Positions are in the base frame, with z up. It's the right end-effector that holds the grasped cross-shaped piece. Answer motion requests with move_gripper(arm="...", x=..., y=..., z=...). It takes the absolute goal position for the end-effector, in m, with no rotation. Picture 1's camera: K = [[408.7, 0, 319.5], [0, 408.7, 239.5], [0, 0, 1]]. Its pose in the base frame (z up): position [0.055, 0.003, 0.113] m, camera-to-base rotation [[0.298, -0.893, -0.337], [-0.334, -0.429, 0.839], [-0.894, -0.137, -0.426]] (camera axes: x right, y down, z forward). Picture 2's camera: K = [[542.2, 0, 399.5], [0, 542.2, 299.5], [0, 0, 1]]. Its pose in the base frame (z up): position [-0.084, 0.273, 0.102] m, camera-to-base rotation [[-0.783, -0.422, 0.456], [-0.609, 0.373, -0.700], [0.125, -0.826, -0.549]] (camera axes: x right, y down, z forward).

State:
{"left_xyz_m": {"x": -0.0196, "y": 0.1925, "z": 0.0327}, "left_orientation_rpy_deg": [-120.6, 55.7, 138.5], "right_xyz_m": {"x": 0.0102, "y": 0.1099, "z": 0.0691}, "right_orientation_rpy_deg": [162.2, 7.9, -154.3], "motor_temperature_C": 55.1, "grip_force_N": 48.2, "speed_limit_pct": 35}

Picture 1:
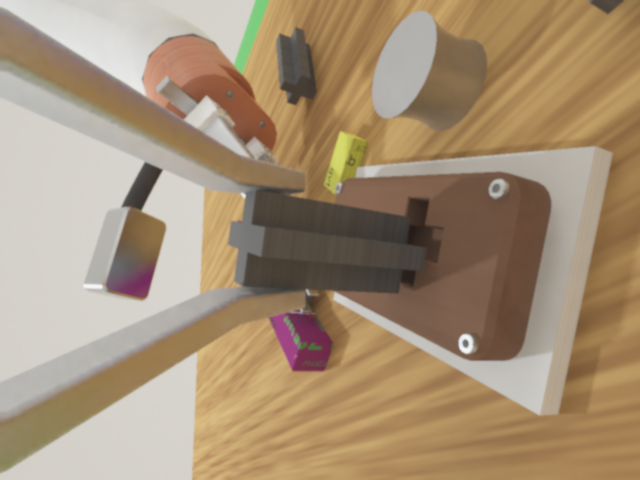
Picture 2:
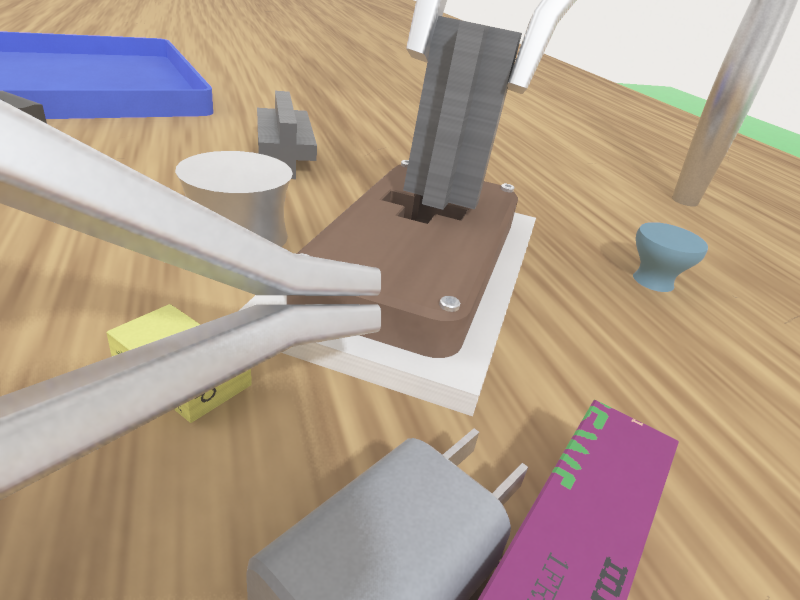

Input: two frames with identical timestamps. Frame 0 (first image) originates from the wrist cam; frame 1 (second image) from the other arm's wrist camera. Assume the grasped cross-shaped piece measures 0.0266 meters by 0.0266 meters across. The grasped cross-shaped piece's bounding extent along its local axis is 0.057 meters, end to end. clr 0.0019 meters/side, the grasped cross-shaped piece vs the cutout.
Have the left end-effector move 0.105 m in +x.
move_gripper(arm="left", x=0.0854, y=0.1925, z=0.0327)

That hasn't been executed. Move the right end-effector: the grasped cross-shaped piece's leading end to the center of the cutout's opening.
move_gripper(arm="right", x=0.0156, y=0.1114, z=0.0648)
